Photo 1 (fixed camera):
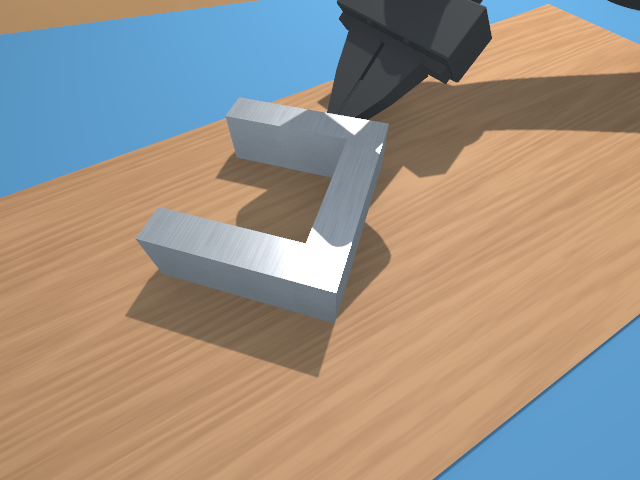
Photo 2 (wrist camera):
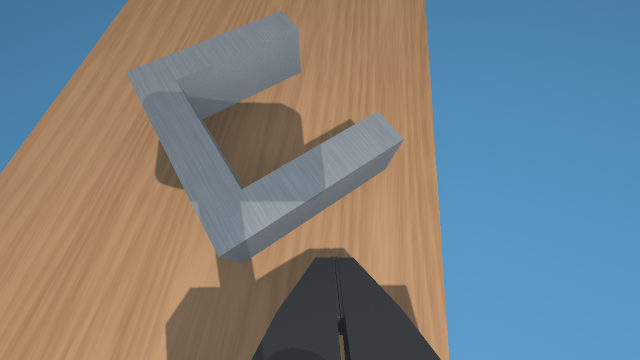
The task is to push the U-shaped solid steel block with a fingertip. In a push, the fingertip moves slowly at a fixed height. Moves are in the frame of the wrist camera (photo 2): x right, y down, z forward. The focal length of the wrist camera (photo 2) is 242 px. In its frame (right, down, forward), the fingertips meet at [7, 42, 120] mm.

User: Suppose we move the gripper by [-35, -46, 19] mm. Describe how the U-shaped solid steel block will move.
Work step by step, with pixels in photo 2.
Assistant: The push goes from [333, 264] to [271, 172].
In photo 2, it goes mostly up.
The center of mass is at [246, 132]. Projected to the push's height, it's at [251, 141].
The push's line passes through the center of mass.
Pushing up, through the center of mass, slides it with almost no turn.
Answer: It slides along with almost no turn.

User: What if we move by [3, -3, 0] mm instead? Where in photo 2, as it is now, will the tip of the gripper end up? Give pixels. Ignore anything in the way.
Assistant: [339, 257]
